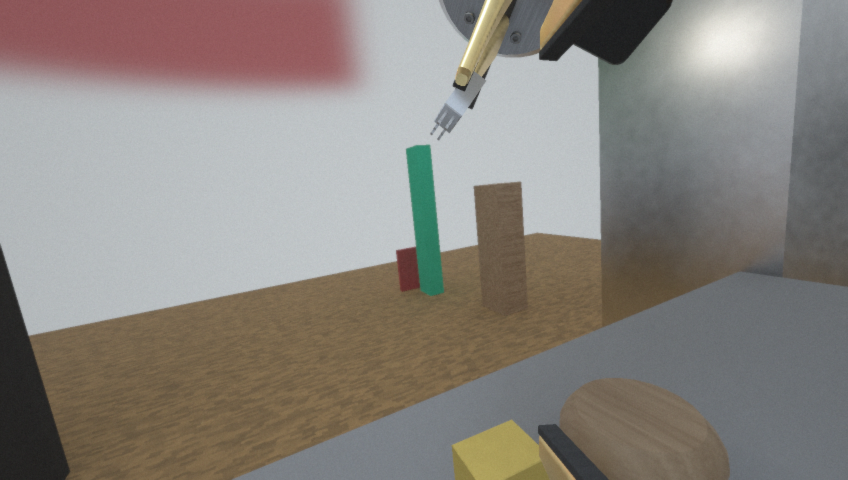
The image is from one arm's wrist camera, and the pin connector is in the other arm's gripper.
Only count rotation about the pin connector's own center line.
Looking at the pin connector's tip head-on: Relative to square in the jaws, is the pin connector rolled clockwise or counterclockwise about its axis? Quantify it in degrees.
11° clockwise
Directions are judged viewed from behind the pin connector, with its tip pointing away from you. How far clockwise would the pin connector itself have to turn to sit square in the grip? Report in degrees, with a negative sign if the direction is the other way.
11
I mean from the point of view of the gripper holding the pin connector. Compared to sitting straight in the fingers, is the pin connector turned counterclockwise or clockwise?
counterclockwise
